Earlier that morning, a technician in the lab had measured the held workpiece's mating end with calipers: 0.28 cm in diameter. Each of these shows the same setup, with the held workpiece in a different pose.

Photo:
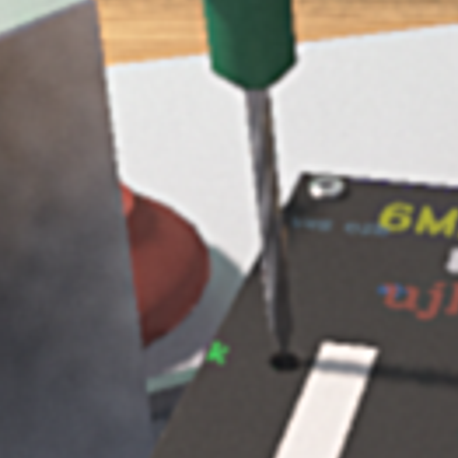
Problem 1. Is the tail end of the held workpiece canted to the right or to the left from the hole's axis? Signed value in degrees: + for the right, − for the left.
-0.2
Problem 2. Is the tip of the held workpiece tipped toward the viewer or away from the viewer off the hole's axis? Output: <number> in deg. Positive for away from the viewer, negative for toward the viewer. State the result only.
-0.1
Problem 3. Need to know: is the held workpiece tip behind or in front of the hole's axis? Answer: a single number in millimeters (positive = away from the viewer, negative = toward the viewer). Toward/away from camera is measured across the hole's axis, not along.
+0.1
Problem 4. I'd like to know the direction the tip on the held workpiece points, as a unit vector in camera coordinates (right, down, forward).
[0.00, 0.84, 0.55]

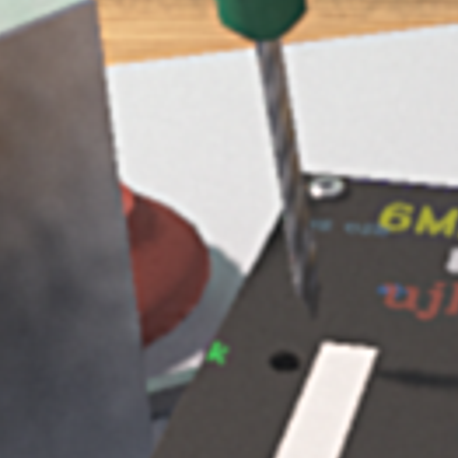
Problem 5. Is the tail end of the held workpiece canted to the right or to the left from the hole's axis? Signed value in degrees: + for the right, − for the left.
-3.6
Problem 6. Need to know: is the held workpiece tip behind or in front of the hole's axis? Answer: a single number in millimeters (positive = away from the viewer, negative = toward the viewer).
-1.6
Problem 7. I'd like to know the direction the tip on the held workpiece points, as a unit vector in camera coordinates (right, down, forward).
[0.06, 0.83, 0.55]

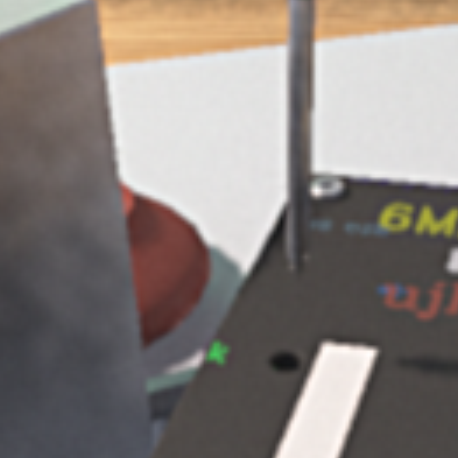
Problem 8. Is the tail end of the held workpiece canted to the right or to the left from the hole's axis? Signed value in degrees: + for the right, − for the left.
+4.6
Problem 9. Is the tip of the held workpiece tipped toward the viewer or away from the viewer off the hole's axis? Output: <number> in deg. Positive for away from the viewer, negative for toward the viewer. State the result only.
+2.4
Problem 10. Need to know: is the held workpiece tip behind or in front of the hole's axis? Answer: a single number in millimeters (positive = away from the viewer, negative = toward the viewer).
+1.6
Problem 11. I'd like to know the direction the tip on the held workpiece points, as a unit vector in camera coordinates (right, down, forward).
[-0.09, 0.82, 0.57]

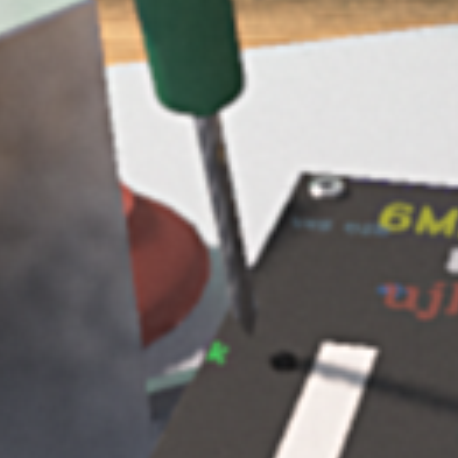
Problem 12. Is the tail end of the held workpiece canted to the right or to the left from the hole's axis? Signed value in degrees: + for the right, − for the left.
-2.8
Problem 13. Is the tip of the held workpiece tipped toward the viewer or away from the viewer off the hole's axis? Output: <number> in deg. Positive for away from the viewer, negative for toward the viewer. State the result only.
+11.8
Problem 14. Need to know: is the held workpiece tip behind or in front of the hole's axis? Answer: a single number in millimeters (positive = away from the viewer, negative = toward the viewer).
+2.2
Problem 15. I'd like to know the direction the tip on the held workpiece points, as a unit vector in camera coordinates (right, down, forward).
[0.01, 0.70, 0.71]

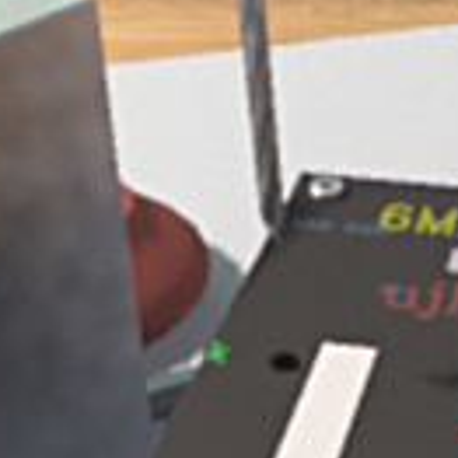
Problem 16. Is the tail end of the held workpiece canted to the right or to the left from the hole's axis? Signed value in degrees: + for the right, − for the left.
0.0
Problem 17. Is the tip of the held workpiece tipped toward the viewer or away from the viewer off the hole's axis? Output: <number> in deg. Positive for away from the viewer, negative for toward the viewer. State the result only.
0.0
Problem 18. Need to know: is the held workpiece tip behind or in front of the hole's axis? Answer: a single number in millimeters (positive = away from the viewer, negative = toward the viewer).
0.0
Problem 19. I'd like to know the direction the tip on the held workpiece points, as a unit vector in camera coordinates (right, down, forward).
[0.00, 0.84, 0.55]

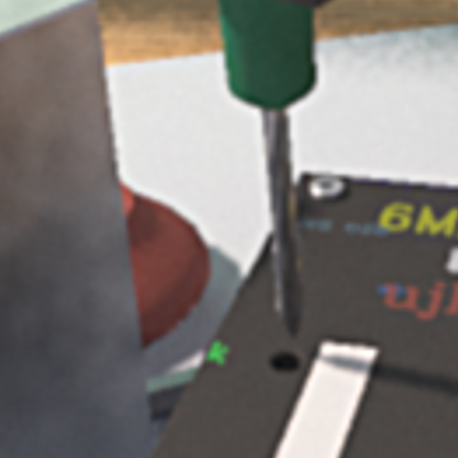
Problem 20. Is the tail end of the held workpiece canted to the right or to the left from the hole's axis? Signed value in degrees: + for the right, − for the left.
+0.4
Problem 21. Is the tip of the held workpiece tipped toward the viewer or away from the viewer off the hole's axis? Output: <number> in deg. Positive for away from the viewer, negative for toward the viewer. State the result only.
+10.2
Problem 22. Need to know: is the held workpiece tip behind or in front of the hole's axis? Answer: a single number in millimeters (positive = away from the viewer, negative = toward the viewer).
+1.3
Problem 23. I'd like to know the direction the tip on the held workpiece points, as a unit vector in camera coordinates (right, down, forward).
[-0.04, 0.73, 0.68]

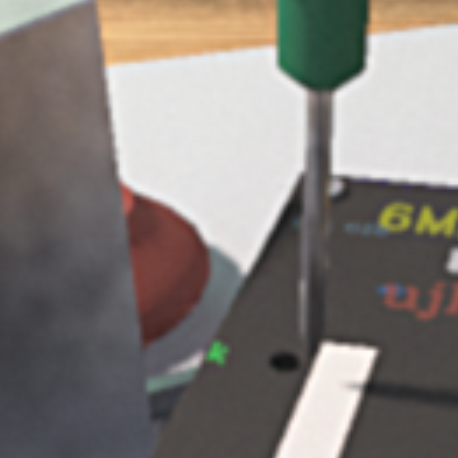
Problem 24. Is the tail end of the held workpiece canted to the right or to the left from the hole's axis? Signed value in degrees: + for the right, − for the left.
+5.0
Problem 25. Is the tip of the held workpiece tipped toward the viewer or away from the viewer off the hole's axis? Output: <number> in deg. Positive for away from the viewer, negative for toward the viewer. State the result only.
+2.4
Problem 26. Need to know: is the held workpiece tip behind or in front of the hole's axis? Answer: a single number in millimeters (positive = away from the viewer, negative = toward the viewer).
-4.2
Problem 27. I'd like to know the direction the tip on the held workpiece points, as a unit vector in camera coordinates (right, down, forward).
[-0.10, 0.82, 0.57]
